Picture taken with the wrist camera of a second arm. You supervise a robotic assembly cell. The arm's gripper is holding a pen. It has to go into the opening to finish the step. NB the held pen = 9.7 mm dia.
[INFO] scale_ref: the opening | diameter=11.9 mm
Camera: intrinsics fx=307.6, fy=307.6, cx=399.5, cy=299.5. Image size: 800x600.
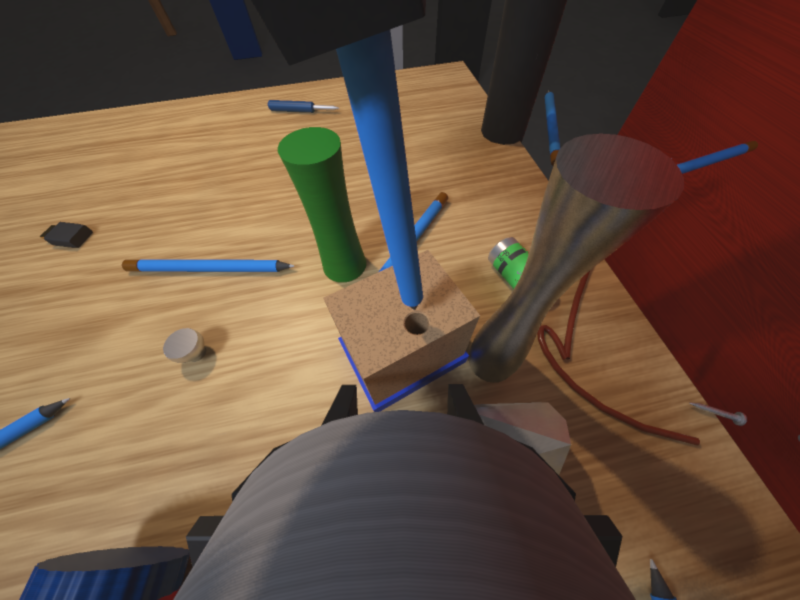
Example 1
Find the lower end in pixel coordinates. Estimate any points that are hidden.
(414, 309)

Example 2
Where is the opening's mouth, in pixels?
(417, 322)

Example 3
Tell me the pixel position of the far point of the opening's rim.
(417, 312)

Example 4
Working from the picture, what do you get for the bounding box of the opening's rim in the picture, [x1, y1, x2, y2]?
[404, 312, 429, 334]

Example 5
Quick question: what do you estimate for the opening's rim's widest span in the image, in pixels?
25 px

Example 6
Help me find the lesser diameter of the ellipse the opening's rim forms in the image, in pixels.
22 px

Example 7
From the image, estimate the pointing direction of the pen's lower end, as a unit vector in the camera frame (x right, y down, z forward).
[0.13, 0.46, 0.88]

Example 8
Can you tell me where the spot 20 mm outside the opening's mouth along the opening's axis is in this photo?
(417, 301)

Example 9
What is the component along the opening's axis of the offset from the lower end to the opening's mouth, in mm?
6.0 mm

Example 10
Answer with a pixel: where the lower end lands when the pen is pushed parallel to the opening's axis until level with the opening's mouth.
(414, 315)

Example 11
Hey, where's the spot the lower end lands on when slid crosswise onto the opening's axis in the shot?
(417, 317)

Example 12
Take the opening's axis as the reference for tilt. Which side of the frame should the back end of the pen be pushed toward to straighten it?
Right

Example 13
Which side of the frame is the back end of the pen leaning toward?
Left

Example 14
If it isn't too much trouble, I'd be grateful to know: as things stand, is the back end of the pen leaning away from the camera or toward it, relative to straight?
Toward

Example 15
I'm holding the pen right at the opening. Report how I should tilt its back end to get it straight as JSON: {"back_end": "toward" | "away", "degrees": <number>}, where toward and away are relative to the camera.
{"back_end": "away", "degrees": 3}

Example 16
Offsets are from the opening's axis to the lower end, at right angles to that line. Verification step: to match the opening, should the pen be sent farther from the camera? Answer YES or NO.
NO

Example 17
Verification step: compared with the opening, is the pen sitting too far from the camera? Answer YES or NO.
YES
